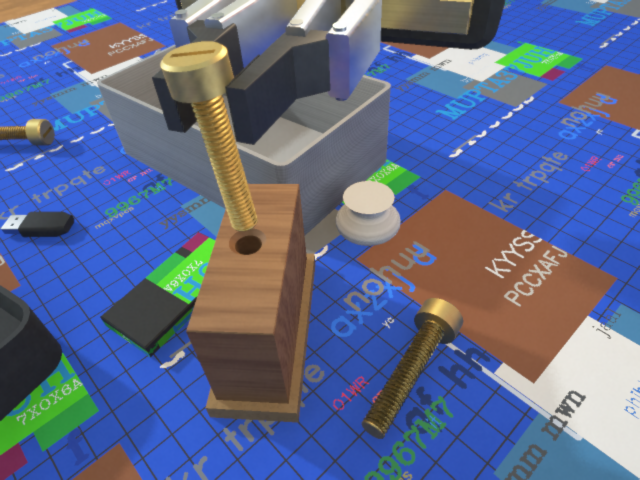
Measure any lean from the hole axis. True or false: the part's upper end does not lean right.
true
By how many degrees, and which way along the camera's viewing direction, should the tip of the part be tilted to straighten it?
3° away from the camera
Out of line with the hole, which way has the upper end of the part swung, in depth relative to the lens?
Away from the lens
